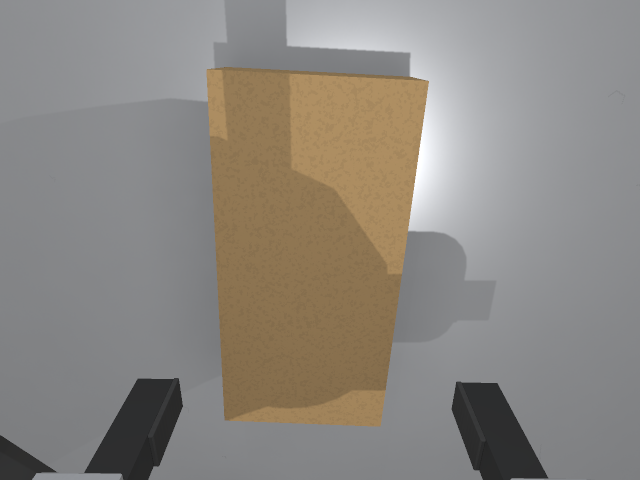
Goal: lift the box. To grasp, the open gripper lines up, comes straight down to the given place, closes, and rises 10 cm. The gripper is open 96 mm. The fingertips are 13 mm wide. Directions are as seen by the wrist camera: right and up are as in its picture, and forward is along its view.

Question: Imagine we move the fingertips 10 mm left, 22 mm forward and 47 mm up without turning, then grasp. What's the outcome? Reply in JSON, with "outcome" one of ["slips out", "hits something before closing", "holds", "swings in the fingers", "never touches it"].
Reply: {"outcome": "holds"}
